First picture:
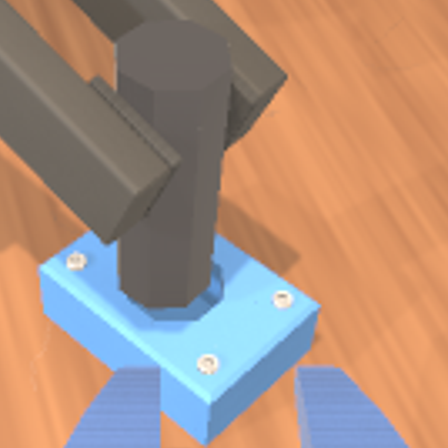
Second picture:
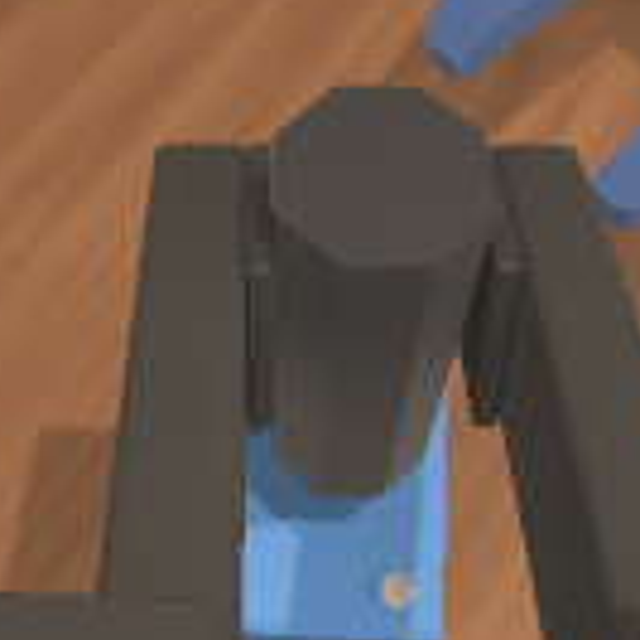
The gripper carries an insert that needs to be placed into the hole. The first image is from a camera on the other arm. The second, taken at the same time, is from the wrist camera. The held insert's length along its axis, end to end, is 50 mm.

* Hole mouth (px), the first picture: (175, 283)
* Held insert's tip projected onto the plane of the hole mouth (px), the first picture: (162, 293)
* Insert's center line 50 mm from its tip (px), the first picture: (172, 56)
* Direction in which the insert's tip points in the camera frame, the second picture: [0.00, 0.55, 0.84]
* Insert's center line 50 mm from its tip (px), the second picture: (382, 175)
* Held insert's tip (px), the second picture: (348, 425)
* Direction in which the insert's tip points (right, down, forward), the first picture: [-0.03, 0.64, 0.77]

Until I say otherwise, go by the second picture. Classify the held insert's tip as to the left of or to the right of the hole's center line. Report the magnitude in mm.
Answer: Right, 3.6 mm

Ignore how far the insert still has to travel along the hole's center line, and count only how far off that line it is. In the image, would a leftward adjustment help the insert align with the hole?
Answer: Yes
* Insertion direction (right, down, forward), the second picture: [-0.01, 0.55, 0.84]
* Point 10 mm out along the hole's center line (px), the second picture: (318, 409)
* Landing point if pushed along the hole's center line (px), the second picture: (344, 445)
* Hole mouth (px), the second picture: (313, 443)
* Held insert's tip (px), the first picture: (162, 273)

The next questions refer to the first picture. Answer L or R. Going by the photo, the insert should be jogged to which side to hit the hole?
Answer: R

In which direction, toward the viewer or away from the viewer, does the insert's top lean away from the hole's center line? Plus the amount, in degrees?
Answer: Away, 1°
